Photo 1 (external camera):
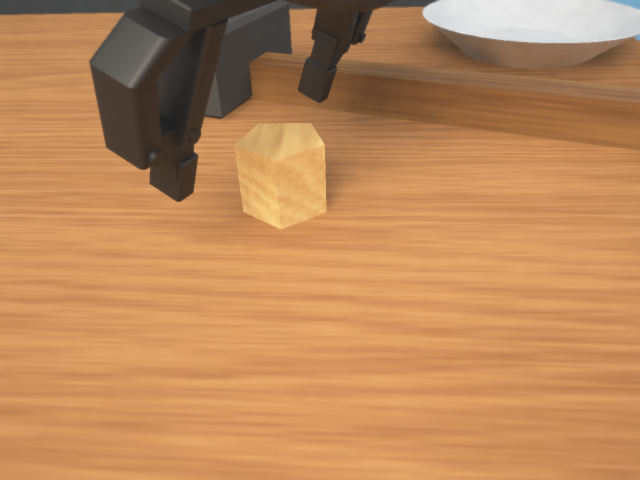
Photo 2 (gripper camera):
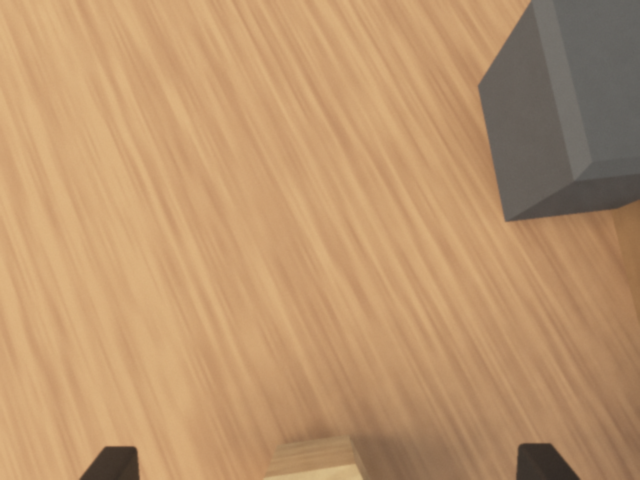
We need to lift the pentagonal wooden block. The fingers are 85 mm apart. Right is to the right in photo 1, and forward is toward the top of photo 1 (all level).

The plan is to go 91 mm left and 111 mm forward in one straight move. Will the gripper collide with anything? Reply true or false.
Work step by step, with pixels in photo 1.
Path of the gripper's tip: [253, 133] to [115, 56]
Height above the table: 28 mm to 28 mm
After 63 mm, a finger hits the mallet at [226, 59].
Answer: true
